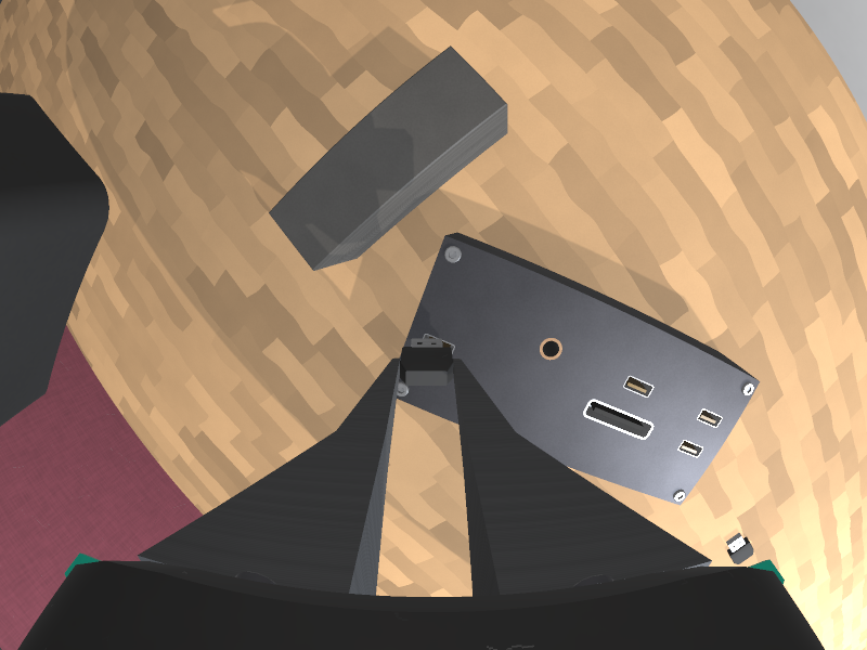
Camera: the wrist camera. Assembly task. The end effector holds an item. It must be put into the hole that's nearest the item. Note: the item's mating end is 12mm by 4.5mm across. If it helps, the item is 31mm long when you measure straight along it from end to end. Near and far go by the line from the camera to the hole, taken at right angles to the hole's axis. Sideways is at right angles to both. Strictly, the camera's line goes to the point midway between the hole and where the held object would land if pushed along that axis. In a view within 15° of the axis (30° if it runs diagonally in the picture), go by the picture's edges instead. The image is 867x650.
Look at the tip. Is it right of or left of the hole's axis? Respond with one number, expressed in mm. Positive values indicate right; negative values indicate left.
-4.1

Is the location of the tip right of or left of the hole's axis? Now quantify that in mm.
4.1 mm left

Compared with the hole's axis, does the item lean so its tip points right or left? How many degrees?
11.3° left

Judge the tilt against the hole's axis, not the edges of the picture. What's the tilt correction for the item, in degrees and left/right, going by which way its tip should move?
11.3° right

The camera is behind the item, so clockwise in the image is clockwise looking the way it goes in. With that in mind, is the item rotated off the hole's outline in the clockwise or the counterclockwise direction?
It's rotated off in the counterclockwise direction.
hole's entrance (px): (437, 345)
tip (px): (426, 343)
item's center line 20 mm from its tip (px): (426, 364)
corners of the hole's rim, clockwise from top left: (425, 334), (454, 346), (449, 356), (421, 345)
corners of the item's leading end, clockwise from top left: (411, 338), (442, 338), (441, 348), (411, 348)
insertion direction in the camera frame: [0.19, -0.26, 0.95]
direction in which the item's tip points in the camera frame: [0.01, -0.33, 0.94]
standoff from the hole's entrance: 3.1 mm
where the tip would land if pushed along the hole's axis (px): (428, 341)
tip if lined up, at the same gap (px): (436, 347)
